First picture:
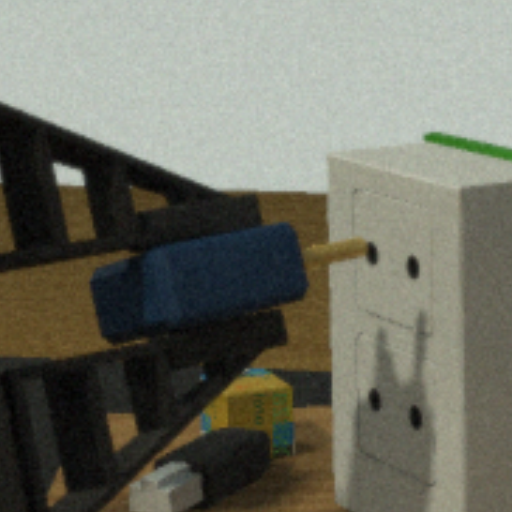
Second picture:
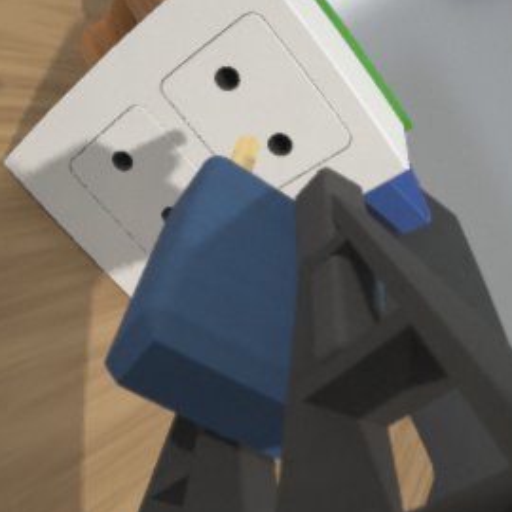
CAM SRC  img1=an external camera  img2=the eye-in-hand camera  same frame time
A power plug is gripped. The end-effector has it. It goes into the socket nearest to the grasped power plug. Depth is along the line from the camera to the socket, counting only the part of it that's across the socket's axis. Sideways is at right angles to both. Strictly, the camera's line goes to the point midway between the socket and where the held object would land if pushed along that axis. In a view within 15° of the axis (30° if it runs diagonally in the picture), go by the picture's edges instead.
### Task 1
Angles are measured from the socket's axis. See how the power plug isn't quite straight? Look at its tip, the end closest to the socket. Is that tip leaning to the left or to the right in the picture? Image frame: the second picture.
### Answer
Left
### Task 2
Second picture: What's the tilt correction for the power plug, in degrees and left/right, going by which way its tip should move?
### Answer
4° right
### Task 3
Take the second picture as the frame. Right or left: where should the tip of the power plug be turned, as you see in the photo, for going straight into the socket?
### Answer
right
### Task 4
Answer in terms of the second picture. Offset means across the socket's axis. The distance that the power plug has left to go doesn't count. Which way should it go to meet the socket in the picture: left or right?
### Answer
Left
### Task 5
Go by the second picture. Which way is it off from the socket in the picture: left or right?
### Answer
Right
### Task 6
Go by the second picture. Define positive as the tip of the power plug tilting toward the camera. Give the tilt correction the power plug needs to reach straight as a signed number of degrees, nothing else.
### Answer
-6
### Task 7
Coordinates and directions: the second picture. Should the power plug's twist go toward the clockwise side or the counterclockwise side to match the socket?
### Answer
clockwise
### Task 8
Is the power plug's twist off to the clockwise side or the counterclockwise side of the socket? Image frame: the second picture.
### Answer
counterclockwise
